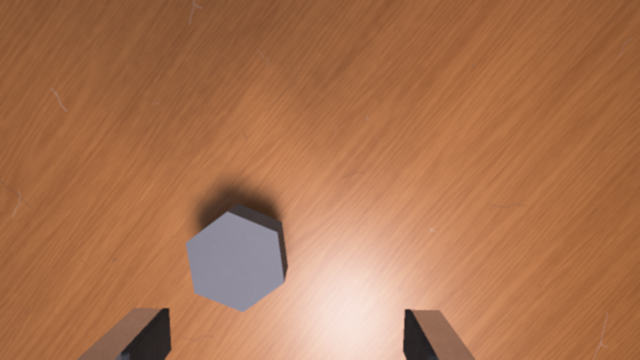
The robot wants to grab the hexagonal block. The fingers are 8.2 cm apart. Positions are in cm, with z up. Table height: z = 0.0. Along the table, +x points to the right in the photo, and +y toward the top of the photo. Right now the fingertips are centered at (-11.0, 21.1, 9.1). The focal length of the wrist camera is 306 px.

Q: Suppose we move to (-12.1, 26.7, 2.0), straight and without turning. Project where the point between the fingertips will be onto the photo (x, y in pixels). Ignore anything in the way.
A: (279, 158)

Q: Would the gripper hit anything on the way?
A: No.

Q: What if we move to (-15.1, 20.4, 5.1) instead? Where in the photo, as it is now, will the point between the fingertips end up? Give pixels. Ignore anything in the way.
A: (210, 292)

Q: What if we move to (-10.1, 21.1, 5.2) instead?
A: (313, 279)

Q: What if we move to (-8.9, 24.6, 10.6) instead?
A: (351, 247)
